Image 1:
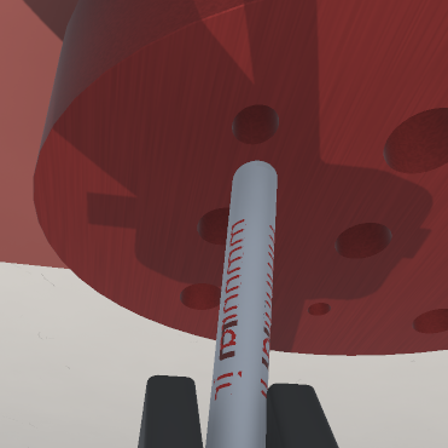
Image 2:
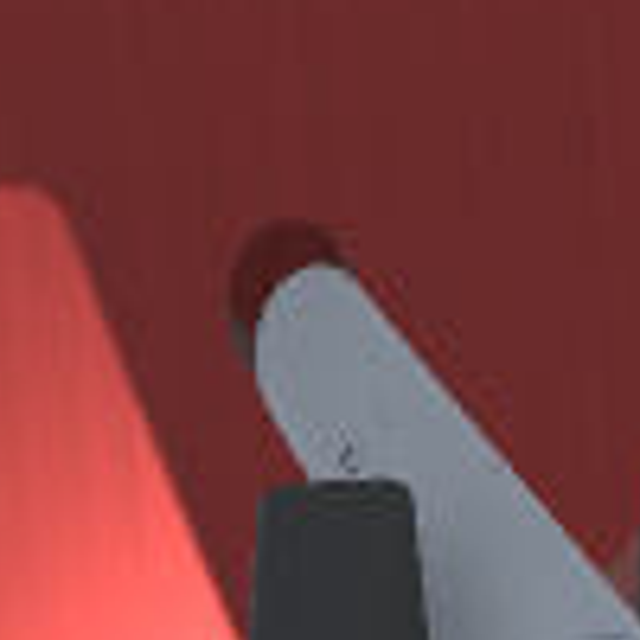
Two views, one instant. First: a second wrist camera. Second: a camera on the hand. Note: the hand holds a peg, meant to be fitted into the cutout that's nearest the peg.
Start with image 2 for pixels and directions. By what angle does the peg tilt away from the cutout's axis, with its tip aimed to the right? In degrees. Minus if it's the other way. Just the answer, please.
-6
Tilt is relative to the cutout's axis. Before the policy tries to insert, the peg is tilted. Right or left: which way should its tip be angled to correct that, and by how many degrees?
Right, 6 degrees
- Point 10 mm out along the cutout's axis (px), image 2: x=302, y=334
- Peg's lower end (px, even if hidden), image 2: x=317, y=352
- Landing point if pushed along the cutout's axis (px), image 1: x=252, y=124
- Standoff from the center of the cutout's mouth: 16.7 mm
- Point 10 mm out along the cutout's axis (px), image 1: x=256, y=156
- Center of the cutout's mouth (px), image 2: x=294, y=310
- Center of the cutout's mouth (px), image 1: x=255, y=125
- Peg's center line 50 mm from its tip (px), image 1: x=239, y=385
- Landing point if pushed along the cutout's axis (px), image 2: x=302, y=311
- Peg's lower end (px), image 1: x=254, y=179
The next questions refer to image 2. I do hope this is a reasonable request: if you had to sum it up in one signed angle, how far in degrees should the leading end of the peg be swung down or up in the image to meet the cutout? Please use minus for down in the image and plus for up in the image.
-3°
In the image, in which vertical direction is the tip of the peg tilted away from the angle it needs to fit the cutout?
Up
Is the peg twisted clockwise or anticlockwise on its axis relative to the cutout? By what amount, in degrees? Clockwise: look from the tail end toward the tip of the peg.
Clockwise, 2 degrees
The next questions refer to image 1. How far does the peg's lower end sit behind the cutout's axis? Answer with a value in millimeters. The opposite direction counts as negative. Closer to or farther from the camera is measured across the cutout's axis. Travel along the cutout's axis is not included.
-0.3
